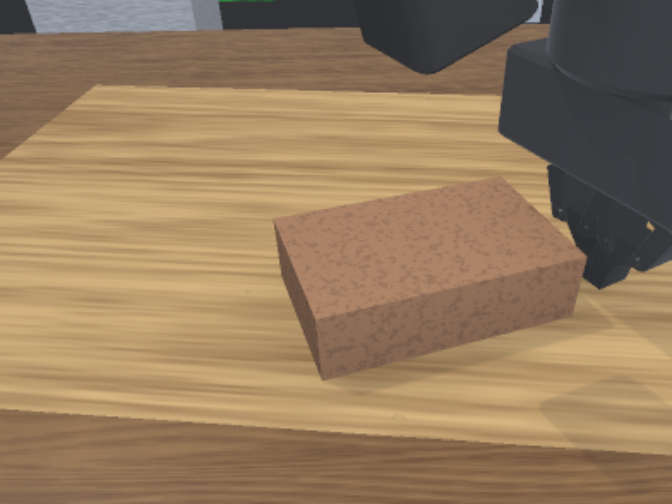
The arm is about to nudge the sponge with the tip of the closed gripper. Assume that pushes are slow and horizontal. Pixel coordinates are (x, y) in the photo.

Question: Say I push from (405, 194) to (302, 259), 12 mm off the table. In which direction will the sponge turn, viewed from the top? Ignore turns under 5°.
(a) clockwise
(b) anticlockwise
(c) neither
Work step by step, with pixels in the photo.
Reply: In the photo, it goes mostly left.
The center of mass is at (421, 267).
The push's line passes above the center of mass.
Pushing left, above the center of mass, turns it counterclockwise.
Answer: b
